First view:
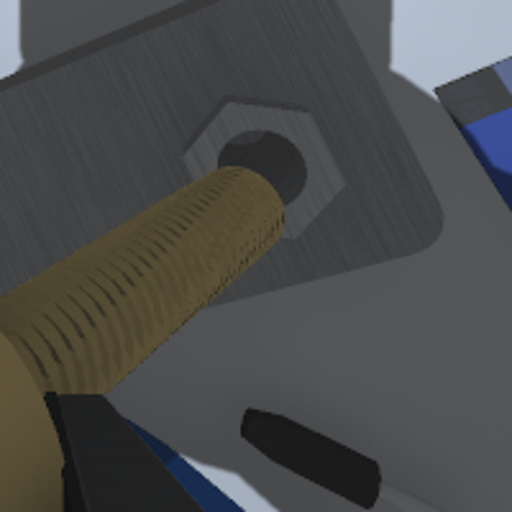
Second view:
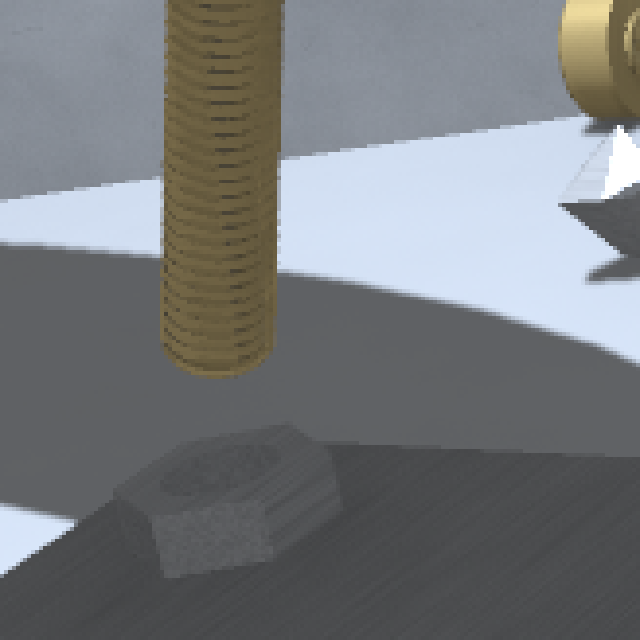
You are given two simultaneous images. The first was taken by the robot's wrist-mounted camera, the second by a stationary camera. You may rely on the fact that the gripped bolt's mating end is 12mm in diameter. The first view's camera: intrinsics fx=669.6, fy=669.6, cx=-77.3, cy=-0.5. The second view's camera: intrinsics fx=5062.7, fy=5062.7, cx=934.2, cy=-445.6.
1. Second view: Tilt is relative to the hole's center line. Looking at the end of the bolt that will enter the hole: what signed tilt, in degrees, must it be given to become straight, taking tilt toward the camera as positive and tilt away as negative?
23.3°
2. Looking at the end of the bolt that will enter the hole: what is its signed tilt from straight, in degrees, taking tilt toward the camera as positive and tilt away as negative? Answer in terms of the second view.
-23.3°
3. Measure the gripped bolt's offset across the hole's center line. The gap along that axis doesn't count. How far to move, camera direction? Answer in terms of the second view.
3.2 mm away from the camera.
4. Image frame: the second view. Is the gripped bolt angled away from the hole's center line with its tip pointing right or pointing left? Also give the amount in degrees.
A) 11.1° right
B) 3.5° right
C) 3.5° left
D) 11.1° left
D
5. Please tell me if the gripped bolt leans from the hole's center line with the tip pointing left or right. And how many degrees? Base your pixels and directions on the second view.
left, 11.1°
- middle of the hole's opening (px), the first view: (261,170)
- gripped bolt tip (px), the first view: (241,206)
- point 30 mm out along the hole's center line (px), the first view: (292,243)
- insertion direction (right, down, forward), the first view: [0.35, -0.05, 0.94]
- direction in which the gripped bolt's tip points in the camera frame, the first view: [0.72, -0.07, 0.69]
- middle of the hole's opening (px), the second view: (220,469)
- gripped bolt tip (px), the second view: (217,343)
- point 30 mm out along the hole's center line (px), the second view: (154,201)
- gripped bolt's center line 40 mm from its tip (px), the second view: (224,33)
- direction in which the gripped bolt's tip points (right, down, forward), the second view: [-0.09, 0.85, 0.52]
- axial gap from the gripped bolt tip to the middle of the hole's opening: 14.5 mm
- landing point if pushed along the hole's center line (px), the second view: (249,473)
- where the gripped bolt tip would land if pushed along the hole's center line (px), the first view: (233,176)
